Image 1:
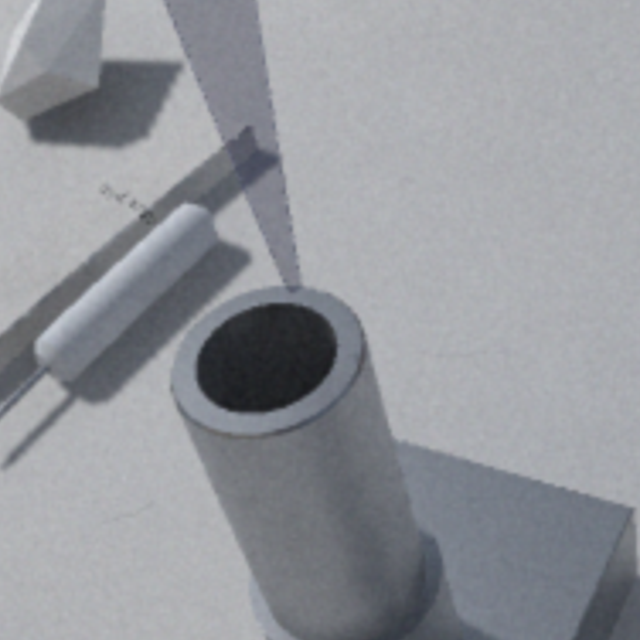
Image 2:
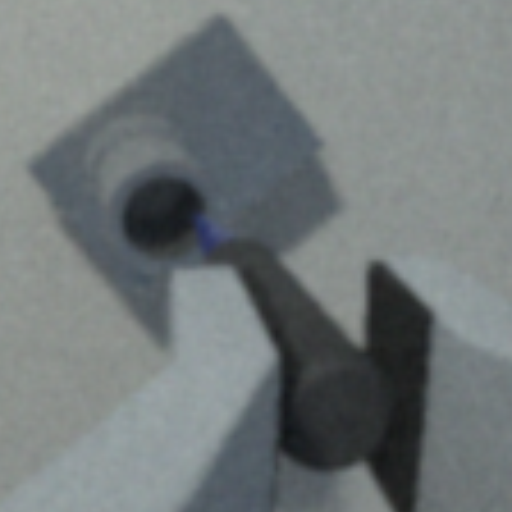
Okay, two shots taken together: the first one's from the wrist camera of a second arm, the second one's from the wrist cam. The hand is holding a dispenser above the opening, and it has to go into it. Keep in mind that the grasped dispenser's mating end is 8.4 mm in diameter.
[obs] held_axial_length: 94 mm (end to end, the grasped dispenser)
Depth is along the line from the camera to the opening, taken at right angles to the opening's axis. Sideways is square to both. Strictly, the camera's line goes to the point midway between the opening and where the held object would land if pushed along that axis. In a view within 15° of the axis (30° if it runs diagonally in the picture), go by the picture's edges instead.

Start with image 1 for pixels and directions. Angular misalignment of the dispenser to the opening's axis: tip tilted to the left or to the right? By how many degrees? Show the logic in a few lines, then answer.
Tip at [294, 286]
30 mm back along its center line: [224, 46]
If it were straight, that would be at [224, 46]
The difference has a component of 0.0 px to the right
At about 11.64 px/mm, that's 0.0 / 11.64 = 0.0 mm
Its tail end leans asin(0.0 / 30) = 0° that way
Final answer: 0°

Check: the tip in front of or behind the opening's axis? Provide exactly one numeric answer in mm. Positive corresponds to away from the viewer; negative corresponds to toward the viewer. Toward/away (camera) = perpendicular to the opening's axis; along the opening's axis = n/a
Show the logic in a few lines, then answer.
Tip at [294, 286], opening at [265, 356]
Gap along the axis ≈ 6.3 mm
Pushed straight in, it lands at [306, 328]
Its miss has a component of 13.4 px away from the viewer
Scale that way ≈ 6.9 px/mm
Offset = 13.4 / 6.9 = 1.9 mm
Final answer: 1.9

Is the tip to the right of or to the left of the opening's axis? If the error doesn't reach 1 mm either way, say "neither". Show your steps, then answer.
Tip at [294, 286], opening at [265, 356]
Gap along the axis ≈ 6.3 mm
Pushed straight in, it lands at [306, 328]
Its miss has a component of 47.7 px to the right
Scale that way ≈ 9.67 px/mm
Offset = 47.7 / 9.67 = 4.9 mm
Final answer: Right

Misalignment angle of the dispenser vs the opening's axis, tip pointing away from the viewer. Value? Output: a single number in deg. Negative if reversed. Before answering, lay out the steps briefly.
If it were straight, the dispenser would be seen about 47° from end-on
It's seen about 47° from end-on
Its tail end leans 47 - 47 = 0°
Final answer: 0

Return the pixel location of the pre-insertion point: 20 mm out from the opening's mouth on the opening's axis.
[217, 214]

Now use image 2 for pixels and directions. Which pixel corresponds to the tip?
[199, 218]

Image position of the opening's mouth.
[165, 219]

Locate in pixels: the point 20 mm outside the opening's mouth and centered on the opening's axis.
[177, 242]

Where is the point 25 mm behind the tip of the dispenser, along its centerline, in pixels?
[221, 250]

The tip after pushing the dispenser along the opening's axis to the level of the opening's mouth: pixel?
[195, 212]

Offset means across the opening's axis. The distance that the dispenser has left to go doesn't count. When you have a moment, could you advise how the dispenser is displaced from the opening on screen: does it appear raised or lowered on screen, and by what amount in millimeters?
Raised, 1.1 mm

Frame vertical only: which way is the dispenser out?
Toward the top
